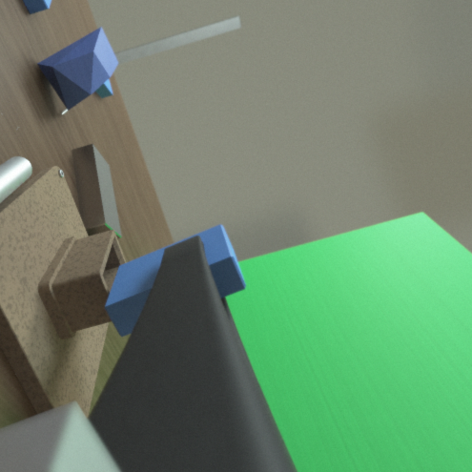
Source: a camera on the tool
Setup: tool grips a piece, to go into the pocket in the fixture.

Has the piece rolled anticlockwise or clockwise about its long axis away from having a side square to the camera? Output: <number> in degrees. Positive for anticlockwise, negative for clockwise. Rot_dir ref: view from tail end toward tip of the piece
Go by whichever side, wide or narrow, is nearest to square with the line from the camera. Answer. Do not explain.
25
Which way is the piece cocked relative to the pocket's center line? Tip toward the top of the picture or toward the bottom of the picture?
down
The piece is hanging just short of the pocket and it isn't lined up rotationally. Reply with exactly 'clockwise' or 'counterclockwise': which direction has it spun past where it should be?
clockwise
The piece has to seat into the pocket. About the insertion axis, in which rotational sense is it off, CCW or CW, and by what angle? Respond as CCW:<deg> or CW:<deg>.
CW:4
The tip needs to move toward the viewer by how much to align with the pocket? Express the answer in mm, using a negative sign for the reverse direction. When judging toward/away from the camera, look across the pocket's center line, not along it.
-16
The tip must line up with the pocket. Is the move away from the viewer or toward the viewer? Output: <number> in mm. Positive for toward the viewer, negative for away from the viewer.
-16
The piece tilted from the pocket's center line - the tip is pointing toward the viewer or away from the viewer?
away
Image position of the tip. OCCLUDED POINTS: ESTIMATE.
(118, 298)
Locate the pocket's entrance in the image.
(115, 270)
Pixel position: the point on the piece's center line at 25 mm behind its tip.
(173, 276)
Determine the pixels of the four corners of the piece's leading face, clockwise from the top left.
(118, 268), (130, 291), (119, 334), (104, 308)
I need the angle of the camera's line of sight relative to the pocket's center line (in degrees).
75
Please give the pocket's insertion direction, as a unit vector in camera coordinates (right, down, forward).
[-0.96, 0.27, 0.05]
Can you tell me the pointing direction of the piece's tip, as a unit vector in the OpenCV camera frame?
[-0.92, 0.39, 0.10]
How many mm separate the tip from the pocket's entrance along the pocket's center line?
3 mm
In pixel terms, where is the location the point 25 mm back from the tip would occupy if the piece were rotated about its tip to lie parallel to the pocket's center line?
(176, 283)
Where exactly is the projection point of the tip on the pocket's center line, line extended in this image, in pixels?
(122, 268)
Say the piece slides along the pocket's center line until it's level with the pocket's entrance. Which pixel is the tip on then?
(111, 300)
